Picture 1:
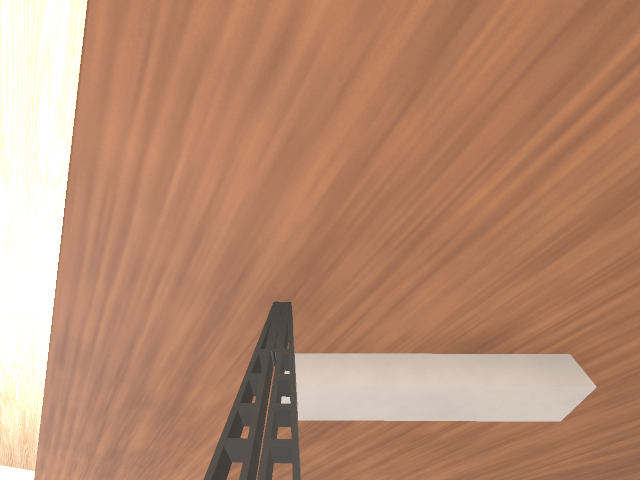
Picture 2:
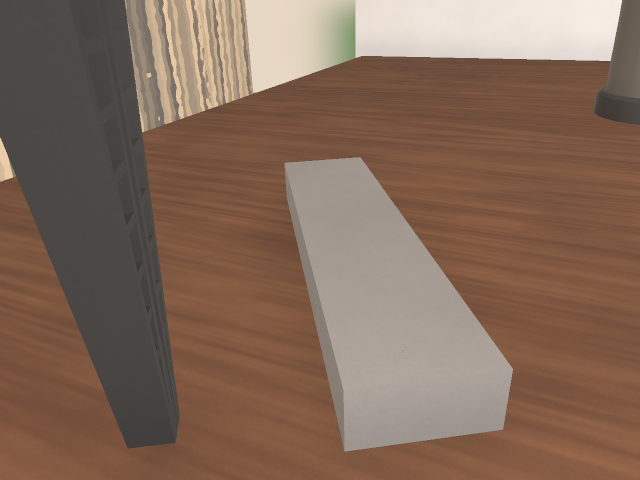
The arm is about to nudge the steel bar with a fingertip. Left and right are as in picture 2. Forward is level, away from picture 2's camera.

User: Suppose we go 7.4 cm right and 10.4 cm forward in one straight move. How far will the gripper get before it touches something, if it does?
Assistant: About 6.3 cm
